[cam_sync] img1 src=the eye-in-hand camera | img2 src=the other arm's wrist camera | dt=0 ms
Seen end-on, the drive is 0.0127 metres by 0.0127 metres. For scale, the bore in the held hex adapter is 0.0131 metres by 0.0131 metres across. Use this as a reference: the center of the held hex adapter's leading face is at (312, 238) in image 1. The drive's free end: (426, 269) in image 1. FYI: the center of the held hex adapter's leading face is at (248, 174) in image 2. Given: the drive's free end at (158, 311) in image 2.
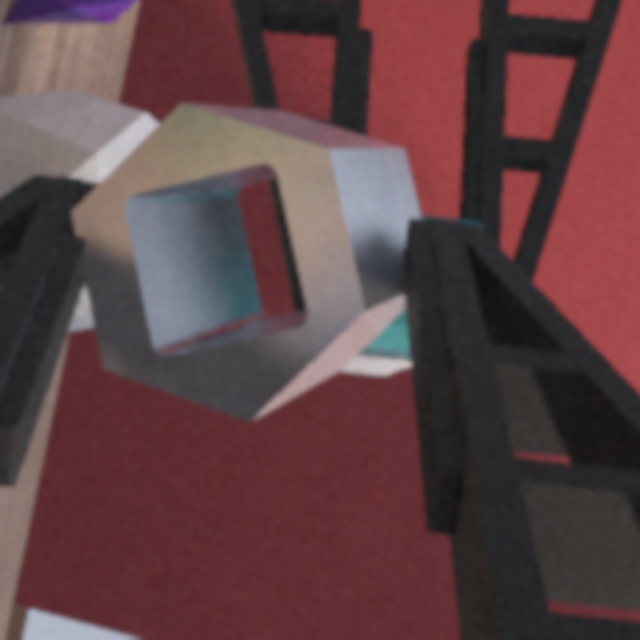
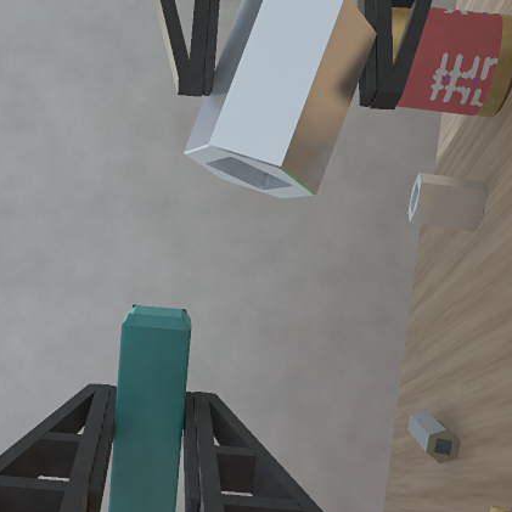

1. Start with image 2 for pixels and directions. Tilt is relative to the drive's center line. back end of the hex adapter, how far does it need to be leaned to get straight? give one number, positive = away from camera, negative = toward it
-12°
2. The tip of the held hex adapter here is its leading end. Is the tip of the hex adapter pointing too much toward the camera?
Yes
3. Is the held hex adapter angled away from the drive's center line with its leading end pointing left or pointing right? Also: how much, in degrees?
left, 16 degrees
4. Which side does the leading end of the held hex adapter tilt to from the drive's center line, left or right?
left
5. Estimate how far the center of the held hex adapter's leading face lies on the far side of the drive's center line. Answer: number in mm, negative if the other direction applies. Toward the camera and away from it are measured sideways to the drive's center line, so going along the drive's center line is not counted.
1.3
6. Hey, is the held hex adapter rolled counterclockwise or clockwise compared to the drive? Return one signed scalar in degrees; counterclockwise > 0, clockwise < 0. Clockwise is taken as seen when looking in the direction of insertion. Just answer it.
18
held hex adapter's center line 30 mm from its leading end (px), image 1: (219, 259)
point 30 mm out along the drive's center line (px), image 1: (463, 241)
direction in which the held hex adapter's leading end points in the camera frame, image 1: [0.24, 0.10, 0.96]
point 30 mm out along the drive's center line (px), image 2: (171, 149)
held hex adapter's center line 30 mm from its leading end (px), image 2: (305, 22)
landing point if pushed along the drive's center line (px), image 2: (234, 316)
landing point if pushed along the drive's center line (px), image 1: (301, 263)
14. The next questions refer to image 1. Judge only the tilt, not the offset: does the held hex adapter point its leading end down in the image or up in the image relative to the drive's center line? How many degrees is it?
up, 9 degrees
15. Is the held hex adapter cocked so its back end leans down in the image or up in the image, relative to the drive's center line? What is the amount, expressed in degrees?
down, 9 degrees
